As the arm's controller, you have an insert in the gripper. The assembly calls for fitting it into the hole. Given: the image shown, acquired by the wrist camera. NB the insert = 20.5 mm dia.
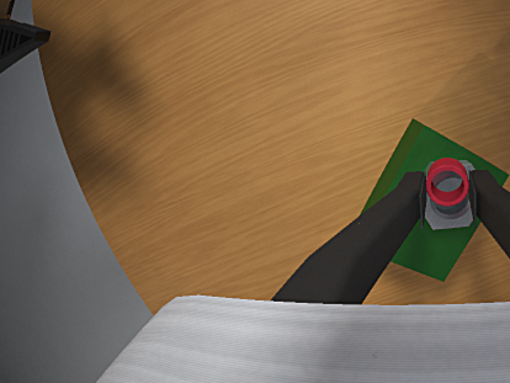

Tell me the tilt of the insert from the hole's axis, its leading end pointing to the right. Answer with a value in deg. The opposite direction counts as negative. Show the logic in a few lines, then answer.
Leading end at [447, 177]
10 mm back along its center line: [447, 183]
If it were straight, that would be at [453, 182]
The difference has a component of 5.4 px to the left
At about 1.99 px/mm, that's 5.4 / 1.99 = 2.7 mm
Its tail end leans asin(2.7 / 10) = 16° that way, so its leading end points to the right
Answer: 16
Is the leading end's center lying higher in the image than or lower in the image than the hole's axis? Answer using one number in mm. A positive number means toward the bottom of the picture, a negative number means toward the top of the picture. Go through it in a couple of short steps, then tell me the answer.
Leading end at [447, 177], hole at [452, 197]
Gap along the axis ≈ 4.0 mm
Pushed straight in, it lands at [445, 175]
Its miss has a component of 23.3 px toward the top of the picture
Scale that way ≈ 1.81 px/mm
Offset = 23.3 / 1.81 = 12.9 mm
Answer: -12.9
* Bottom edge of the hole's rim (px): [452, 215]
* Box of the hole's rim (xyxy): [433, 179, 471, 216]
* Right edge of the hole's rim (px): [471, 195]
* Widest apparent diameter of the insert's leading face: 40 px
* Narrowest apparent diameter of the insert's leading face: 38 px
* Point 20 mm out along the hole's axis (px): [464, 211]
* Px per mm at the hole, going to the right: 1.8
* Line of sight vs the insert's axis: 16 degrees
